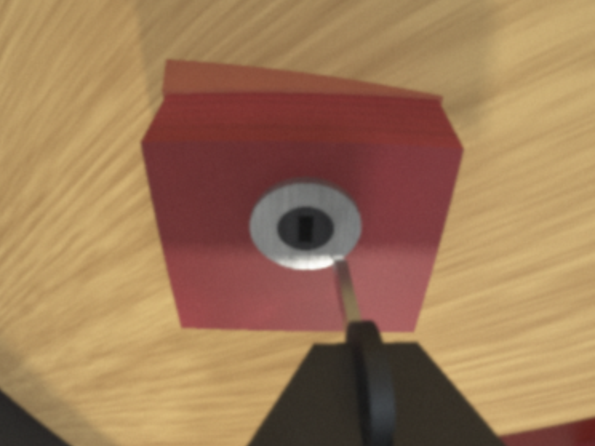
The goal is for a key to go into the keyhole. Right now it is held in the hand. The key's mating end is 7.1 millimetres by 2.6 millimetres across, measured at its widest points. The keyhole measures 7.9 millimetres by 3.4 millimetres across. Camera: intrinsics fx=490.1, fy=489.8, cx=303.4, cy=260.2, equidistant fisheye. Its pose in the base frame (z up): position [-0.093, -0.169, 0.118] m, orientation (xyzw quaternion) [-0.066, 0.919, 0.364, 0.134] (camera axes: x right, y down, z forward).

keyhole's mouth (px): (305, 229)
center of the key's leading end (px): (338, 263)
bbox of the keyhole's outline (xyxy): [297, 215, 313, 242]
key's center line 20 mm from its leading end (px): (353, 333)
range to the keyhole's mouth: 11.1 cm
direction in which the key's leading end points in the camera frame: [-0.10, -0.68, 0.73]
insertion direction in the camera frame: [0.00, -0.69, 0.73]
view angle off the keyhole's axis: 39.8°
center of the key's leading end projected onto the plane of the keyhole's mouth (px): (336, 241)
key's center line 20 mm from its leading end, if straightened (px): (343, 334)
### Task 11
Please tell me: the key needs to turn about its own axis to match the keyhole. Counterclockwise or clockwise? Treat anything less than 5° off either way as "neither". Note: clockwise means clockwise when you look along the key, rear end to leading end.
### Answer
neither
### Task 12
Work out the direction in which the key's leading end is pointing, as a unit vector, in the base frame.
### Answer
[0.39, 0.01, -0.92]
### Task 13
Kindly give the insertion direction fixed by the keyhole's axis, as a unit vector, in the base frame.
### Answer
[0.29, 0.00, -0.96]
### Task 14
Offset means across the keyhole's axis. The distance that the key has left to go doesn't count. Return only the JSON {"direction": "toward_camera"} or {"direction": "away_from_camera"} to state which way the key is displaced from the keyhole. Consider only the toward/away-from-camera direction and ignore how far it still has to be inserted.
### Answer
{"direction": "away_from_camera"}
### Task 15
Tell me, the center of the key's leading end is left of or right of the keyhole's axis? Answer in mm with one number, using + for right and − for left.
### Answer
7.0
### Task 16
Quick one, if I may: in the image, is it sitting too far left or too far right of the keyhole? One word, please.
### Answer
right
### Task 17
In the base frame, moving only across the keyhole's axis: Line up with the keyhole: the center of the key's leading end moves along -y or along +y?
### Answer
-y
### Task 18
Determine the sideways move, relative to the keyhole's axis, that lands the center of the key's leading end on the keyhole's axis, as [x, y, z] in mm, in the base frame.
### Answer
[6.9, -3.5, 2.1]
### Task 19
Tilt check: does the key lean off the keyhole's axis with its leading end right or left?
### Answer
left
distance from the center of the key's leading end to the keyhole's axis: 8.1 mm
